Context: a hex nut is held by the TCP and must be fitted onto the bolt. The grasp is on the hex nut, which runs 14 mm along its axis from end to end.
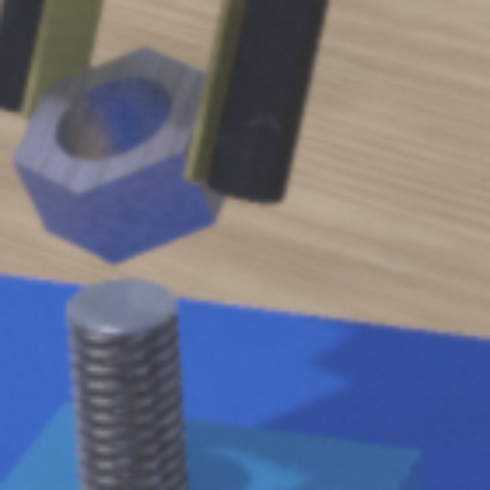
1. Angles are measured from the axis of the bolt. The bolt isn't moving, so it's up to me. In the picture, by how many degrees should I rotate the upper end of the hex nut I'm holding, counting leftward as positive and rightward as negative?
-17°
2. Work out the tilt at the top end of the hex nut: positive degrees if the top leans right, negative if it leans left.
-17°
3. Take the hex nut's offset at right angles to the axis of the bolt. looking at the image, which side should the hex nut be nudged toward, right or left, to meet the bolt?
left
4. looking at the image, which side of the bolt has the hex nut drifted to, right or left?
right
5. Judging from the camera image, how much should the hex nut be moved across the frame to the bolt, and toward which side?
4.4 mm toward the left
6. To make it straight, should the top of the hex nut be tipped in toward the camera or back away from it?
It should be tipped 12 degrees back away from the camera.
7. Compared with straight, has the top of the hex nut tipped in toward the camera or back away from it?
It has tipped 12 degrees in toward the camera.
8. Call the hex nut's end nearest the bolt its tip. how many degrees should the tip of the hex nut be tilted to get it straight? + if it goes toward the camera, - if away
+12°
